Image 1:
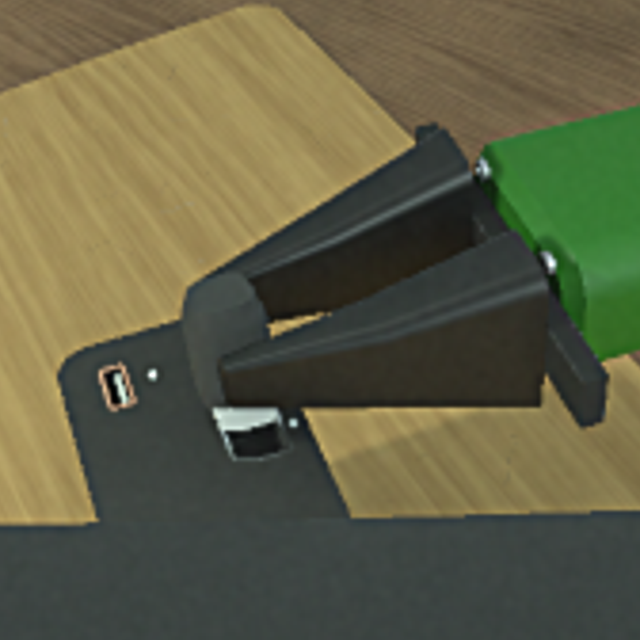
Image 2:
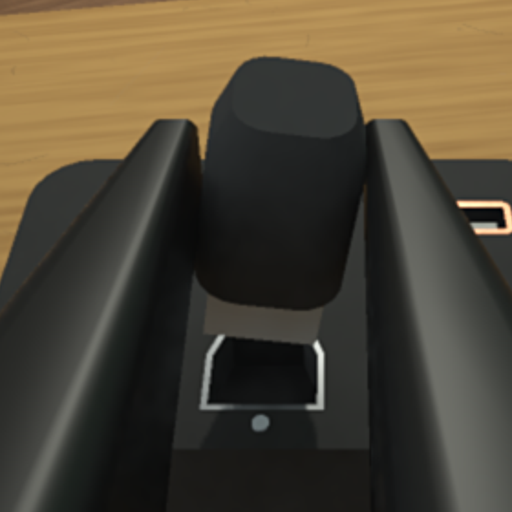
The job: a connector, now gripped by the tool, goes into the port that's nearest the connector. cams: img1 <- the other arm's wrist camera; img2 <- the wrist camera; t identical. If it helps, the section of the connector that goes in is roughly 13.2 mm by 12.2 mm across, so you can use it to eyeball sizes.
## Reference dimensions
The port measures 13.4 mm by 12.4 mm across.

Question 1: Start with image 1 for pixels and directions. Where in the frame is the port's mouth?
(255, 435)

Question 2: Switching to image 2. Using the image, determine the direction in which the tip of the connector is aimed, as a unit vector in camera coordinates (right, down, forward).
[-0.15, 0.79, 0.59]

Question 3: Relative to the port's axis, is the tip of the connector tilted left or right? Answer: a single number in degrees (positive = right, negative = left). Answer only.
-9

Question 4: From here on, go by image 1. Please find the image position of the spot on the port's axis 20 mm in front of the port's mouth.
(245, 374)

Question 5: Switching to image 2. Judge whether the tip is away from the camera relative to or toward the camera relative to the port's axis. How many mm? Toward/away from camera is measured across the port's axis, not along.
2 mm away

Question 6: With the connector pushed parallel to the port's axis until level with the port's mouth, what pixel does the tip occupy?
(265, 350)

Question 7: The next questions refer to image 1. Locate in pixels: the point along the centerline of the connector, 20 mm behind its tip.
(227, 338)

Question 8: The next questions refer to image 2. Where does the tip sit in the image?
(262, 301)

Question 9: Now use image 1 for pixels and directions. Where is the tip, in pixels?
(242, 411)

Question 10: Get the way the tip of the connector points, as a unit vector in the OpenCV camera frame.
[0.08, 0.77, 0.63]

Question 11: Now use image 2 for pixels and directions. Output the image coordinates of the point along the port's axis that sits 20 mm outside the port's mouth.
(257, 249)

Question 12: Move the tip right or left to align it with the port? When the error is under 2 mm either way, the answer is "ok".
ok

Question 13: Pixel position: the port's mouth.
(264, 363)

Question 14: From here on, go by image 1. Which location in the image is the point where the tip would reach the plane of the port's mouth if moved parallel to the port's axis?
(247, 438)

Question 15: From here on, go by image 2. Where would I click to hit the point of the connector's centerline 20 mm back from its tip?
(281, 180)

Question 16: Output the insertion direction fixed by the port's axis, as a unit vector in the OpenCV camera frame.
[0.00, 0.80, 0.59]

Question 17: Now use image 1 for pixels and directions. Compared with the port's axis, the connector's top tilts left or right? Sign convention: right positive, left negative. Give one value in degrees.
-1
